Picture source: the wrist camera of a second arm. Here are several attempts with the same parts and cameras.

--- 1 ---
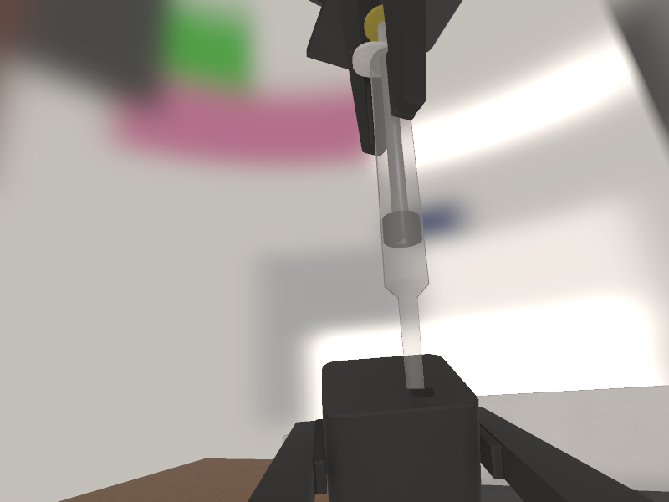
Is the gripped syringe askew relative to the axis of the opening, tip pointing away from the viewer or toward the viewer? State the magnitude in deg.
26 degrees toward

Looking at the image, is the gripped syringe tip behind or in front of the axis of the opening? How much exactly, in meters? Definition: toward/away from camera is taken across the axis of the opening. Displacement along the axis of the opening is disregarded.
0.0020 m in front

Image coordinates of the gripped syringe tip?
(415, 388)

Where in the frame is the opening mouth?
(422, 391)

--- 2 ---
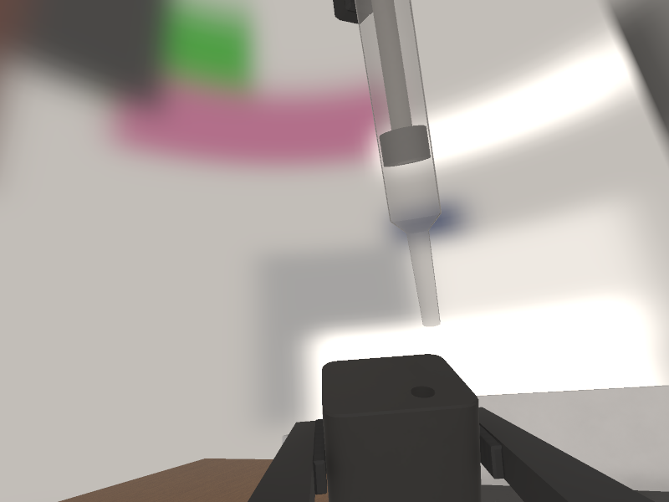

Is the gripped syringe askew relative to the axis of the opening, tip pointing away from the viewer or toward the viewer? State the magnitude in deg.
3 degrees away

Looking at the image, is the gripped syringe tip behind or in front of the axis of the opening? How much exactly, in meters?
0.0004 m in front

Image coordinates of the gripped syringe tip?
(431, 323)

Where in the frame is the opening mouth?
(422, 391)

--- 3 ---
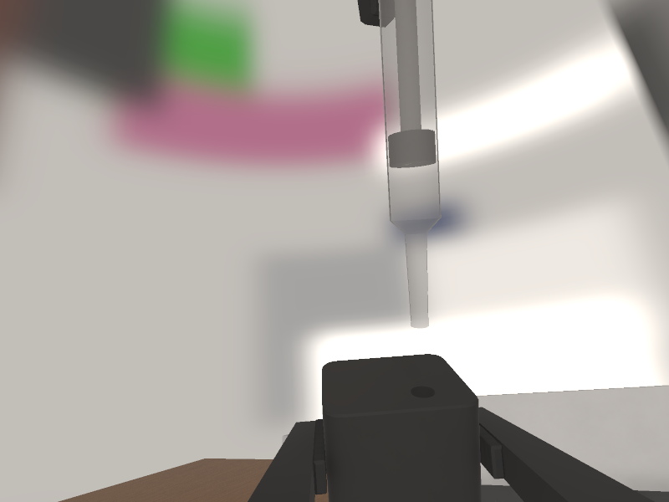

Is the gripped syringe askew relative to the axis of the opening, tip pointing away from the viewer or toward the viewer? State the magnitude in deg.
0 degrees

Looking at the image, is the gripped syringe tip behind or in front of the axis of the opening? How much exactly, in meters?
0.0000 m

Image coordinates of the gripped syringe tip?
(419, 325)

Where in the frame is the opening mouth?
(422, 391)
